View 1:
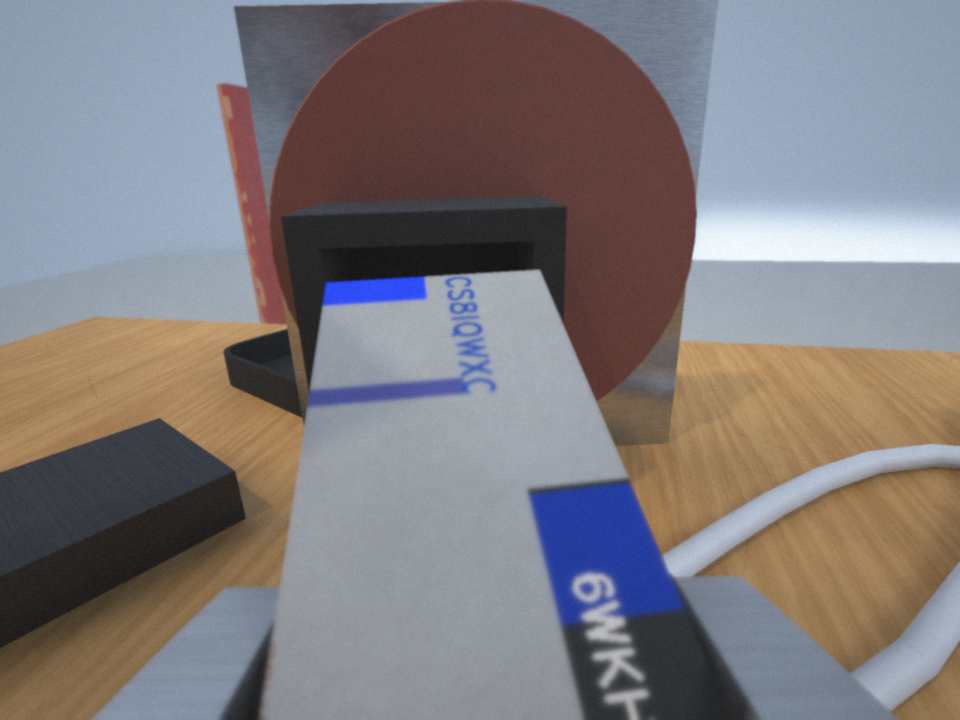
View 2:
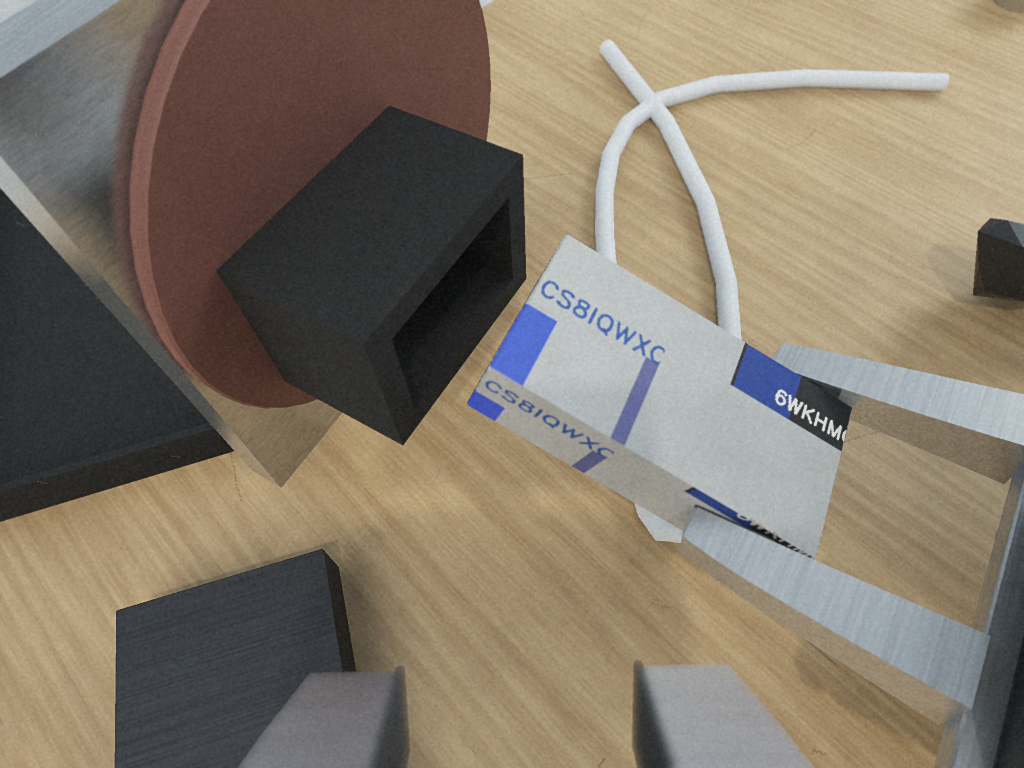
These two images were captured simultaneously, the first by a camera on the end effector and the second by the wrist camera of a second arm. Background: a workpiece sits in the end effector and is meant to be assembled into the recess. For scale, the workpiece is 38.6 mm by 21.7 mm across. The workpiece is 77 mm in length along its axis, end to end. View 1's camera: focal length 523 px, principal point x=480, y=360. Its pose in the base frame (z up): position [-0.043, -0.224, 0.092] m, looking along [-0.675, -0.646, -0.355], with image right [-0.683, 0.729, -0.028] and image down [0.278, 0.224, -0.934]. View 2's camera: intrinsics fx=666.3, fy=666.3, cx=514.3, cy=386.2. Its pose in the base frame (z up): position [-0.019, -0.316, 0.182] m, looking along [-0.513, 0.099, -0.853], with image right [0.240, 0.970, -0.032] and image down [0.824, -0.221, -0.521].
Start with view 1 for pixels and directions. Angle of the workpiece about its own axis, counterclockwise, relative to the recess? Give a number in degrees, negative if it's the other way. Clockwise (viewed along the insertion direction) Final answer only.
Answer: -1
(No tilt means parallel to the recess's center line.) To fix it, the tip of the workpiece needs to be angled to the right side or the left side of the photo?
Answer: It needs to be angled to the right side.
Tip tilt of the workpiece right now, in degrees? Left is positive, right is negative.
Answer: +9°
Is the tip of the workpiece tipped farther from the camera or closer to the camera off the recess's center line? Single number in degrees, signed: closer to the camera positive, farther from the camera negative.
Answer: +19
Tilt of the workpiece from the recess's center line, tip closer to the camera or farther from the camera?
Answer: closer
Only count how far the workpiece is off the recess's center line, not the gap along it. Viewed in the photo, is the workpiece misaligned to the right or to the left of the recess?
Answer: Right
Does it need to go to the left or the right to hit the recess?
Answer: left
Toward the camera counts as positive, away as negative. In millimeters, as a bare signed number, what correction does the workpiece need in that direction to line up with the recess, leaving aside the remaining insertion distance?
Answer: -1.4
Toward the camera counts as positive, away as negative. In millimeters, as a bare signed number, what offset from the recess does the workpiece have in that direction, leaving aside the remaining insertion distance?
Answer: 1.4
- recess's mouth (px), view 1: x=431, y=310
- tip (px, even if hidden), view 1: x=437, y=322
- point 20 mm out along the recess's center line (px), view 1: x=426, y=338
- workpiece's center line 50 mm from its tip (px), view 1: x=468, y=563
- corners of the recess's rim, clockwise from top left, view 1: x=319, y=248, x=534, y=241, x=533, y=365, x=336, y=373
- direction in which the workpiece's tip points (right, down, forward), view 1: [-0.14, -0.65, 0.75]
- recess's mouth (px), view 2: x=461, y=304
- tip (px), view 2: x=515, y=319
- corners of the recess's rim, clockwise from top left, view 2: x=508, y=197, x=513, y=279, x=414, y=409, x=391, y=339
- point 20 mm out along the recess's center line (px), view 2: x=536, y=339
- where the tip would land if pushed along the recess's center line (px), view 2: x=464, y=296
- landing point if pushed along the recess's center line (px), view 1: x=439, y=305
